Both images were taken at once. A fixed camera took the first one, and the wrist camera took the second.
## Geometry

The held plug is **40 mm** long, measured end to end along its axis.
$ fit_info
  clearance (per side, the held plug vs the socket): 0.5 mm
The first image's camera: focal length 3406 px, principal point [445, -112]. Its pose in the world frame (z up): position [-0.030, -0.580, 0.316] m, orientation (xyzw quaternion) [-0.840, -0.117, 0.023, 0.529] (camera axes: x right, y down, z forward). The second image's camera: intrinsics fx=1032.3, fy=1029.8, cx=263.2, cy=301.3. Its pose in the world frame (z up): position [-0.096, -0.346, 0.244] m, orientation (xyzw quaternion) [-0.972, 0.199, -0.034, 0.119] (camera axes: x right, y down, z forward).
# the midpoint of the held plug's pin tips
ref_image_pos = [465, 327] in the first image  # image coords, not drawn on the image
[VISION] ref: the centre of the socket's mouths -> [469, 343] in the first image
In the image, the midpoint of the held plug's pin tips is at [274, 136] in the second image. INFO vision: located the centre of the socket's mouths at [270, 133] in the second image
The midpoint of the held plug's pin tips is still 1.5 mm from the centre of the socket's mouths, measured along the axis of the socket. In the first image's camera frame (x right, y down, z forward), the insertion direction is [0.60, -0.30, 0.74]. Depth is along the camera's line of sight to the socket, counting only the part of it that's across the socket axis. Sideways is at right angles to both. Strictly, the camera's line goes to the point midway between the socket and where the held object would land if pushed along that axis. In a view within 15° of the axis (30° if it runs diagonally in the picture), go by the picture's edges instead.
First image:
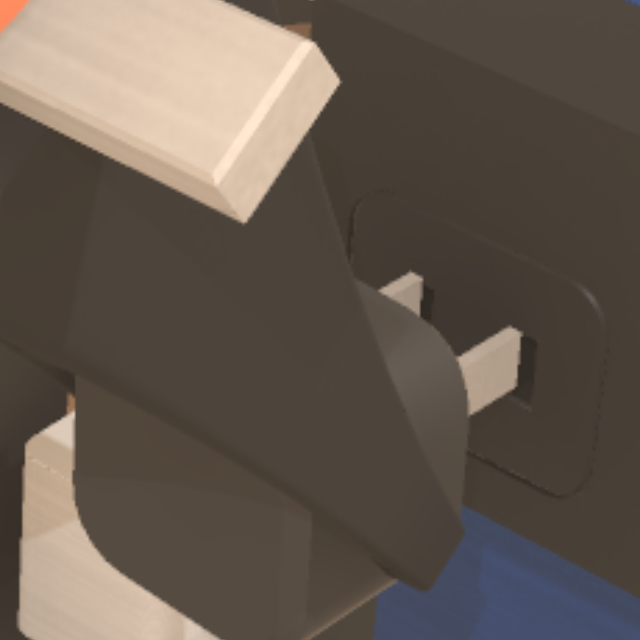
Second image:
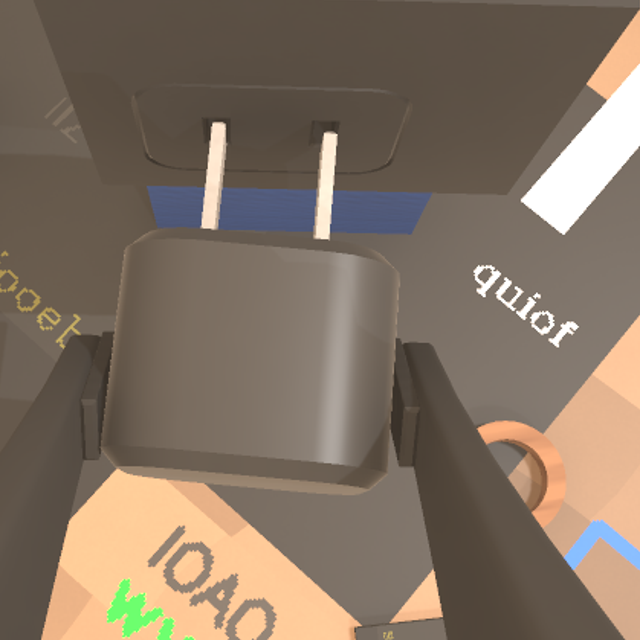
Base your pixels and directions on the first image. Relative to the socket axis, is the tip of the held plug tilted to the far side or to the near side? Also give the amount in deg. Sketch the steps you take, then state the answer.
If it were straight, the held plug would be seen about 46° from end-on
It's seen about 49° from end-on
Its tail end leans 49 - 46 = 3° to the far side, so its tip points to the near side
=> Near side, 3°

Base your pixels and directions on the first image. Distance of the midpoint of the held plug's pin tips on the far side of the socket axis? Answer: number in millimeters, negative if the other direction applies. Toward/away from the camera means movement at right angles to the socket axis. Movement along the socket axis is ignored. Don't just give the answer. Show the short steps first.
The first image: tip at [465, 327], socket at [469, 343]
The second image: tip at [274, 136], socket at [270, 133]
Let g be the gap along the axis, d the offset away from the first image's camera, and s the offset downward in the first image
s ≈ -1.5 mm
In the first image it looks -0.6 mm out along the axis: 0.72 g + 0.69 d = -0.6
In the second image it looks 0.5 mm across the axis (right is positive): -0.65 d + 0.76 s = 0.5
Solving: g = 1.6 mm, d = -2.5 mm
=> -2.5

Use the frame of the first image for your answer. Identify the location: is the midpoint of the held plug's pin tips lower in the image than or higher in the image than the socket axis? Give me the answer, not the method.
Higher

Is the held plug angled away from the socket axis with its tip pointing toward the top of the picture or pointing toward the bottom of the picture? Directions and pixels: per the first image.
Down

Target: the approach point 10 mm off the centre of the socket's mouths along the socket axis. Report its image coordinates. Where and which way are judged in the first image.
[406, 385]

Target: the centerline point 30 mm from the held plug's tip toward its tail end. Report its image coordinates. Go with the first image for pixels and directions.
[251, 455]

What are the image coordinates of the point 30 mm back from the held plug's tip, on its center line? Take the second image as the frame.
[250, 391]

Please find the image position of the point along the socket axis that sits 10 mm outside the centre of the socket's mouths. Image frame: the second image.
[268, 212]

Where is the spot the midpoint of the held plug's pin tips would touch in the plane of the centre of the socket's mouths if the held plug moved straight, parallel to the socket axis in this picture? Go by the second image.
[274, 123]

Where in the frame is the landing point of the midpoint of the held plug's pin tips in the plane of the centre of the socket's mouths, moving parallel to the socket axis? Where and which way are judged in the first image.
[475, 321]

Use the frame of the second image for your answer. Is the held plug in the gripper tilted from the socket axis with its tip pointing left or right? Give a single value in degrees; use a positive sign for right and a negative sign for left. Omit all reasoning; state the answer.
4

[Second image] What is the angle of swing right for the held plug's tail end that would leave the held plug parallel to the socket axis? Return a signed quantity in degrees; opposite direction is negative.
4
